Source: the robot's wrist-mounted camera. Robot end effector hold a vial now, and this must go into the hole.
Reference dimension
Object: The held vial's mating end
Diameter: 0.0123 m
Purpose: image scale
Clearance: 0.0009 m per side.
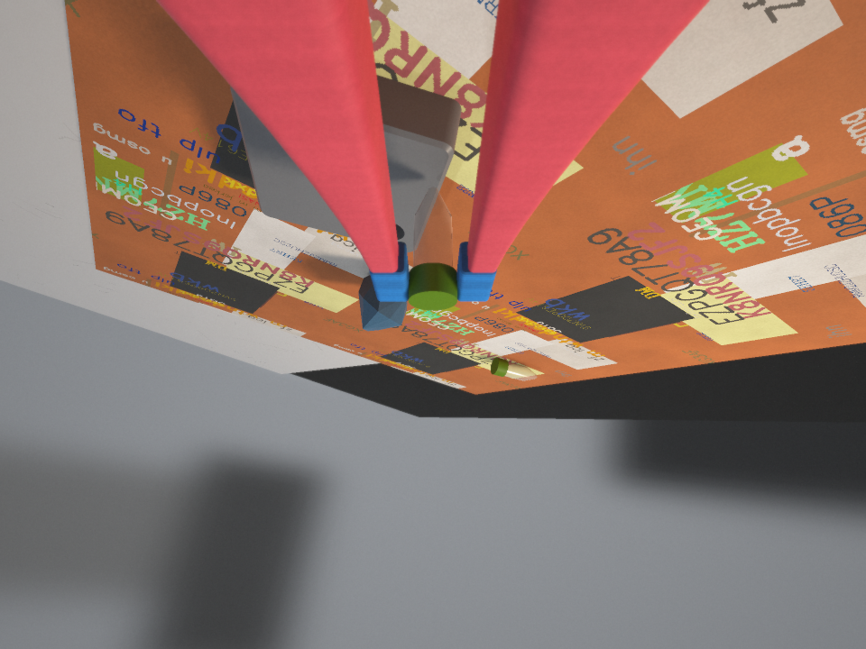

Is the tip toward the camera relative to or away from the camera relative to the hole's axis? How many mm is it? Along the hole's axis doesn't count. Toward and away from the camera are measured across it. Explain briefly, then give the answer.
Tip at [433, 189], hole at [387, 230]
Gap along the axis ≈ 4.2 mm
Pushed straight in, it lands at [435, 179]
Its miss has a component of 60.3 px toward the camera
Scale that way ≈ 1.56 px/mm
Offset = 60.3 / 1.56 = 38.7 mm
Final answer: Toward, 38.7 mm
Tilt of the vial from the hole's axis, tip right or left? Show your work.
Tip at [433, 189]
30 mm back along its center line: [433, 271]
If it were straight, that would be at [417, 269]
The difference has a component of 15.6 px right
At about 3.24 px/mm, that's 15.6 / 3.24 = 4.8 mm
Its tail end leans asin(4.8 / 30) = 9° that way, so its tip points left
Final answer: Left
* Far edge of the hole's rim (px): [386, 239]
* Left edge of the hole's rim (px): [371, 226]
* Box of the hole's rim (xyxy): [370, 220, 404, 240]
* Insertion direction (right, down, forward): [0.16, -0.92, 0.36]
